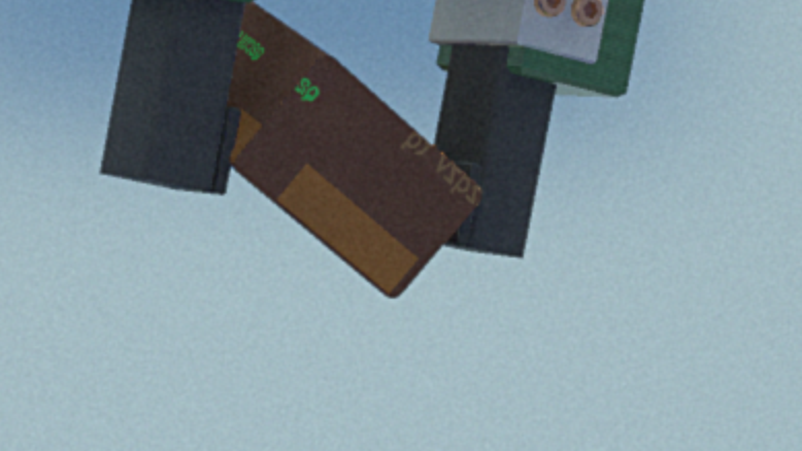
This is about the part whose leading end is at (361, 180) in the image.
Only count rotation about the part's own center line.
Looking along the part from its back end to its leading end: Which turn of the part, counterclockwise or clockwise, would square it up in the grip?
clockwise

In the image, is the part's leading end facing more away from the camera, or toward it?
toward

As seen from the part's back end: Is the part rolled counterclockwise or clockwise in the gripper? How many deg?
counterclockwise, 24°

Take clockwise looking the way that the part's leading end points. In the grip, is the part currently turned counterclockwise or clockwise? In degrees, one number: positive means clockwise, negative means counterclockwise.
-24

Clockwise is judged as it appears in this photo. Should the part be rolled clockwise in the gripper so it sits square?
no
